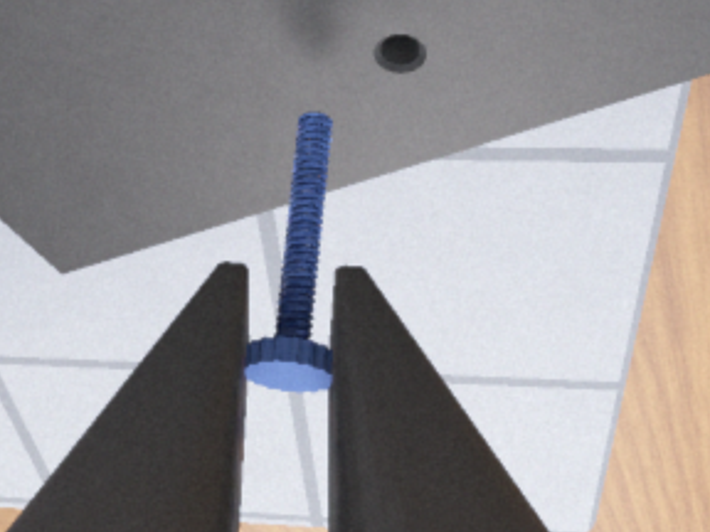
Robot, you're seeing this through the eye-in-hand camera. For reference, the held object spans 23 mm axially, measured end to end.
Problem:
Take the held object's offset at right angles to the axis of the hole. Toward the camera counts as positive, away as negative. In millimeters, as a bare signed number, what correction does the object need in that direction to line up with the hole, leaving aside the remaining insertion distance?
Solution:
4.2

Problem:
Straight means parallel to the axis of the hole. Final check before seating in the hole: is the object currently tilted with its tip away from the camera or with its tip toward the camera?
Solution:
It is tilted with its tip 14° toward the camera.

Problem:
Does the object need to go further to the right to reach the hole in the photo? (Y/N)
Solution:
Y

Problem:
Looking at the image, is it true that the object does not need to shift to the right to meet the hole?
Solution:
No

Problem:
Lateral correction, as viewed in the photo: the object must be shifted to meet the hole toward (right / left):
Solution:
Right
